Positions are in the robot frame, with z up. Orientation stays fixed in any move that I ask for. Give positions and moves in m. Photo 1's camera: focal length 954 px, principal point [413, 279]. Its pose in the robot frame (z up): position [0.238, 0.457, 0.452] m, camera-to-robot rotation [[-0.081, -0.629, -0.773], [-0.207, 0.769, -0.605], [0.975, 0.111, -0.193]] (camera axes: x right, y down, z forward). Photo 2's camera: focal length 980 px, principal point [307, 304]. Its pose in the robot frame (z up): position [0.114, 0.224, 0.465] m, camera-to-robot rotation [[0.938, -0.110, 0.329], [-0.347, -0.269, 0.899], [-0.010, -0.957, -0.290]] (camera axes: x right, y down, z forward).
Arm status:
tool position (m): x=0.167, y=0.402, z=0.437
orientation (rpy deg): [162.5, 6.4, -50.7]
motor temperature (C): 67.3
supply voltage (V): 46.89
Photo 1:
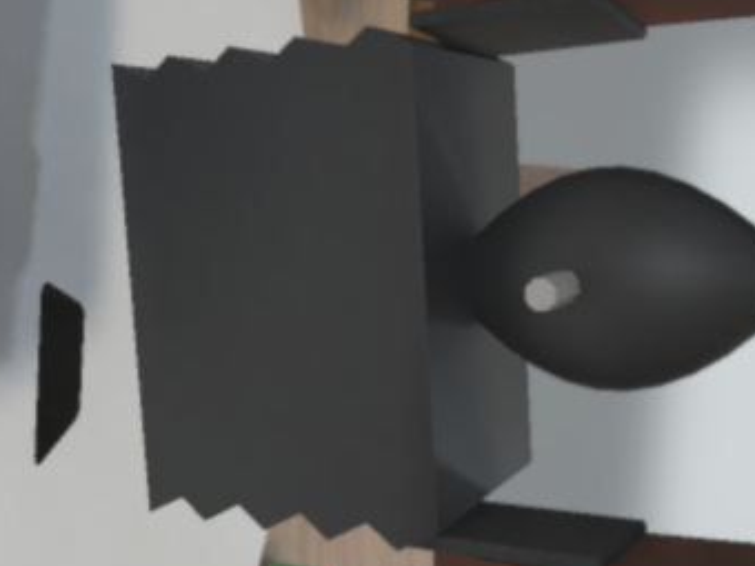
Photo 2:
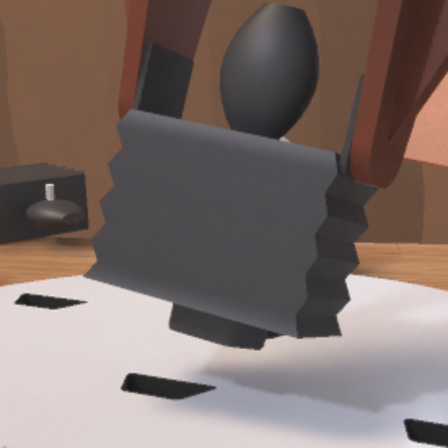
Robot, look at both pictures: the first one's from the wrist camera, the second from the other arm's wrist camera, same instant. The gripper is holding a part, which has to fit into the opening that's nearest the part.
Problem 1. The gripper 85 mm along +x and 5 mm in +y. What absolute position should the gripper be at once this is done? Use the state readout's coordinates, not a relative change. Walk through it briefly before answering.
Now at x=0.167, y=0.402, z=0.437
Move by x=0.085, y=0.005, z=0.000
x: 0.167 + 0.085 = 0.252
y: 0.402 + 0.005 = 0.407
z: 0.437 + 0.000 = 0.437
=> x=0.252, y=0.407, z=0.437

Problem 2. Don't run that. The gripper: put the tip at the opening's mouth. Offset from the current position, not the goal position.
x=-0.008, y=0.009, z=-0.012
